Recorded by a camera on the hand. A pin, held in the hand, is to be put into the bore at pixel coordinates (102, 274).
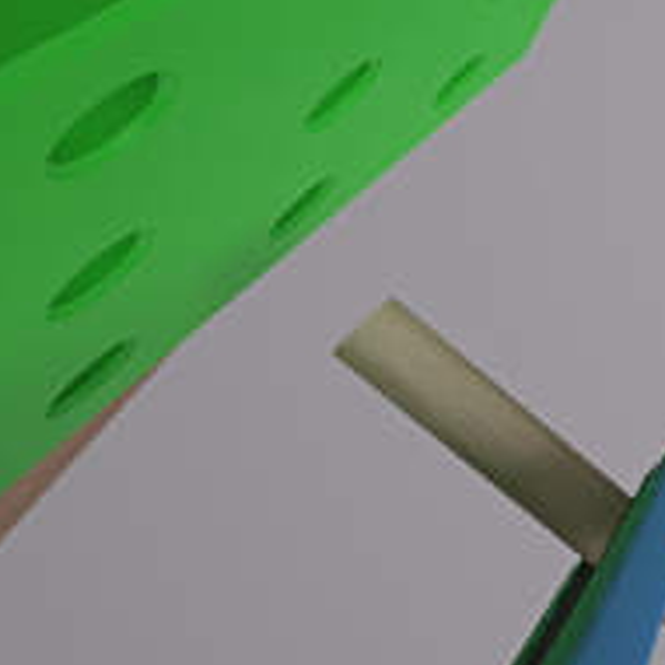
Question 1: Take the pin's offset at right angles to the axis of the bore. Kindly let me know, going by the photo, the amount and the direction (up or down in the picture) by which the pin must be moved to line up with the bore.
Down, 7.2 mm

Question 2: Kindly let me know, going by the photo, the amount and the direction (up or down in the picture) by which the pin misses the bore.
Up, 7.2 mm

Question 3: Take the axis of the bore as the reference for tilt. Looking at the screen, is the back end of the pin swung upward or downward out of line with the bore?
downward

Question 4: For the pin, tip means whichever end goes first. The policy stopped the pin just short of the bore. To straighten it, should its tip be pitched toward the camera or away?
Its tip should be pitched away from the camera.

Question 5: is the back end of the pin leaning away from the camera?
yes

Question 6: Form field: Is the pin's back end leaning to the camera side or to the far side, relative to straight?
The back end leans 3° to the far side.

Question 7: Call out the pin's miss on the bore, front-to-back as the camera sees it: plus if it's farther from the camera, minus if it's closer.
+9.1 mm
